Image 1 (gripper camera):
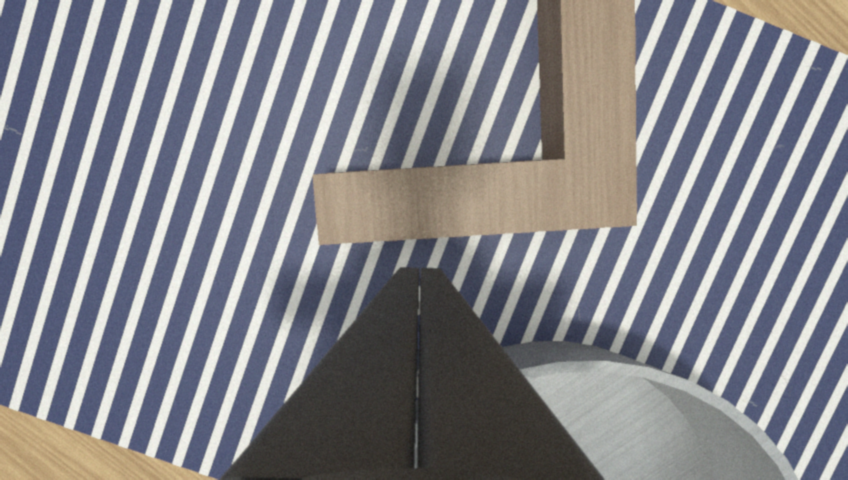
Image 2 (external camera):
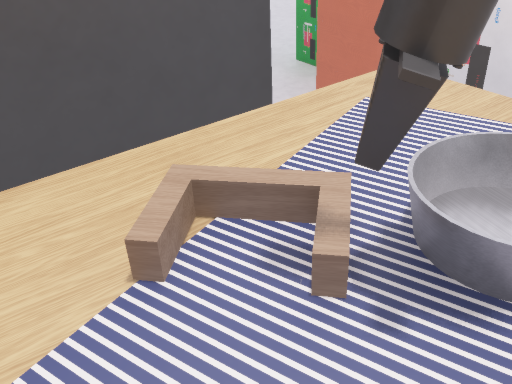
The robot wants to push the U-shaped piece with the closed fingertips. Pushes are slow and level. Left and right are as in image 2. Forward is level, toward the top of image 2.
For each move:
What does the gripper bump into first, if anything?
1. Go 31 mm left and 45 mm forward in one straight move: Nothing
